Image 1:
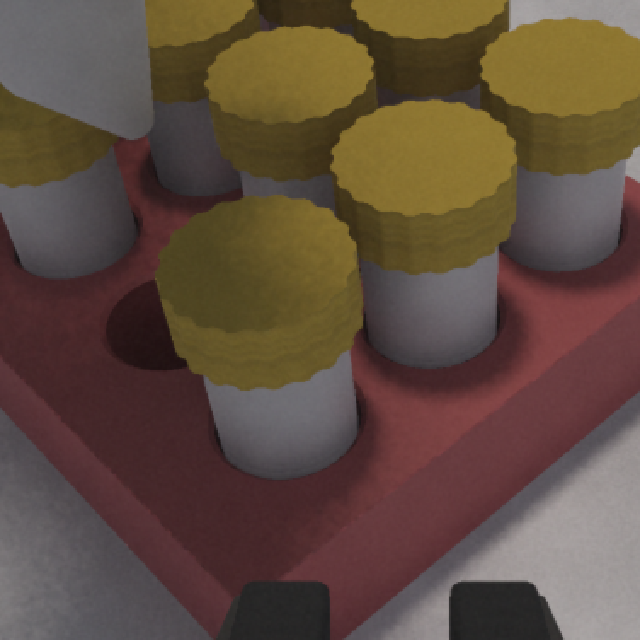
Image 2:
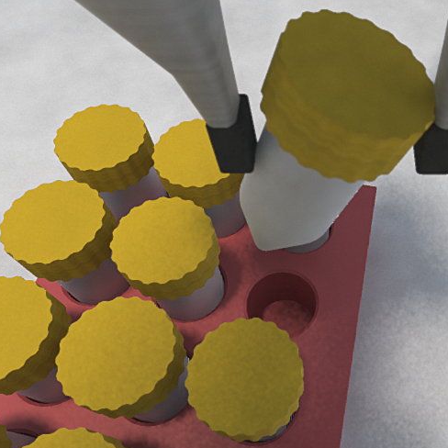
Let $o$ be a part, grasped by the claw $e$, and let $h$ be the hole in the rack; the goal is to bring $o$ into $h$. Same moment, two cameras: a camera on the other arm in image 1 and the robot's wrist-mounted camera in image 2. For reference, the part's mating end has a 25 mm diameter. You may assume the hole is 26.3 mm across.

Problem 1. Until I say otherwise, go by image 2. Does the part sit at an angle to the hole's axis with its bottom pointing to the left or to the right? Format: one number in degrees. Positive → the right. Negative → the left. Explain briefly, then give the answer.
Bottom at (264,241)
50 mm back along its center line: (327,132)
If it were straight, that would be at (244,119)
The difference has a component of 80.7 px to the right
At about 4.87 px/mm, that's 80.7 / 4.87 = 16.6 mm
Its tail end leans asin(16.6 / 50) = 19° that way, so its bottom points to the left
=> -19

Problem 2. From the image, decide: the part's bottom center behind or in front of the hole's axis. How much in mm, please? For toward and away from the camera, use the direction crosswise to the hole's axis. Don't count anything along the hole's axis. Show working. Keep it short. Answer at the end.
Image 2: bottom at (264,241), hole at (281,302)
Image 1: bottom at (137,124), hole at (172,316)
Let g be the gap along the axis, d the offset away from image 2's camera, and s the offset to the right in image 2
s ≈ -2.3 mm
In image 2 it looks 18.5 mm out along the axis: 0.38 g + 0.93 d + 0.02 s = 18.5
In image 1 it looks 32.1 mm out along the axis: 0.73 g - 0.48 d - 0.49 s = 32.1
Solving: g = 43.8 mm, d = 2.1 mm
=> behind, 2.1 mm
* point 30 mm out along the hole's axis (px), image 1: (137,195)
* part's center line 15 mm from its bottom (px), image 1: (93,65)
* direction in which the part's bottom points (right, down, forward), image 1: [0.27, 0.43, 0.86]
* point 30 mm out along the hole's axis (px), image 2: (276,267)
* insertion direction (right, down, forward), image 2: [-0.04, 0.51, 0.86]
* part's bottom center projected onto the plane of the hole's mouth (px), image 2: (274,298)
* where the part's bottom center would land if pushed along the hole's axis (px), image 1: (187,311)

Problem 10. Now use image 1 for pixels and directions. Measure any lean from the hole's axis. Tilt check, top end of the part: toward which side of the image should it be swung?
Right

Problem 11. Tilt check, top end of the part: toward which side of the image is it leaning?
Left

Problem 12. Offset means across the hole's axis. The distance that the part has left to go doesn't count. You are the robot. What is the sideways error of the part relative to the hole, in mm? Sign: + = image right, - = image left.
+3.1 mm
